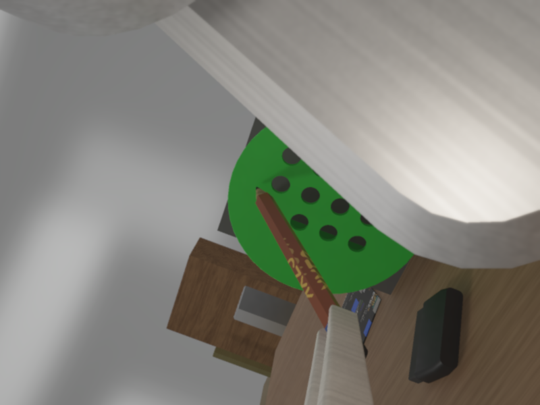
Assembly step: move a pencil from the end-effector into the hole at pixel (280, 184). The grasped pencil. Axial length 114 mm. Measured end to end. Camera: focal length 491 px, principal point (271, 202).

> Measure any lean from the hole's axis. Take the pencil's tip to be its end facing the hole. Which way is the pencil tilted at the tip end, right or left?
Left

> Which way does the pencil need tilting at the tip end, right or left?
Right

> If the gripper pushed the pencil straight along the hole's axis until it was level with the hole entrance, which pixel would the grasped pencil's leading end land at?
(257, 186)

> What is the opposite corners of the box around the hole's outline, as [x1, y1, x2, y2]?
[271, 175, 290, 193]

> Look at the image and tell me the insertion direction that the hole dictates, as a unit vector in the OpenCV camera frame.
[0.13, -0.39, 0.91]

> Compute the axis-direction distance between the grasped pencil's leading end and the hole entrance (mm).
2.0 mm

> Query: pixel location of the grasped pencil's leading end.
(256, 187)

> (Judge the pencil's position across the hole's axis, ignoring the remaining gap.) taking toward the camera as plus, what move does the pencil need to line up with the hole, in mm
+5.4 mm

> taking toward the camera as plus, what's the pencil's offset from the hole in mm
-5.4 mm

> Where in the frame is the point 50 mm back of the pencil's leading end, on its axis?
(290, 245)

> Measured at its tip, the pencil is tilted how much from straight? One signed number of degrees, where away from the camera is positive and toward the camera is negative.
-2°

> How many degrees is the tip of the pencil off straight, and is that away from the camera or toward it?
2°, toward the camera

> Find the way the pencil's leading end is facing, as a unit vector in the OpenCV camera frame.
[-0.32, -0.53, 0.78]

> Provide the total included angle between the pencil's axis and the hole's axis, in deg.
28°

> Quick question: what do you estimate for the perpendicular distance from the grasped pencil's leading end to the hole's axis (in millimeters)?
12.4 mm
